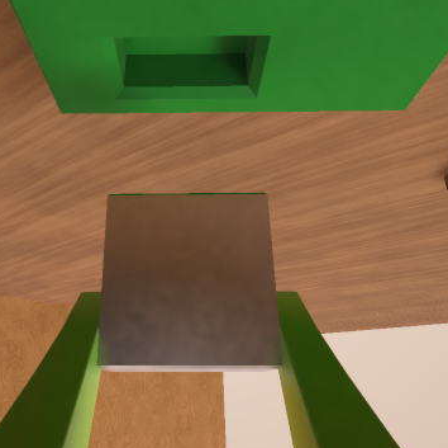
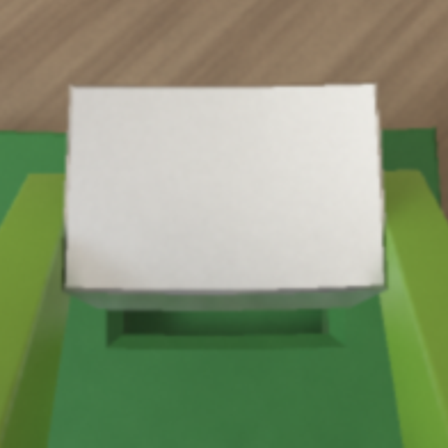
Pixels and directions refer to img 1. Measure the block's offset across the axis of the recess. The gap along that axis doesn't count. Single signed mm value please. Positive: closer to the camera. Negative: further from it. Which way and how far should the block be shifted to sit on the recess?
1.5
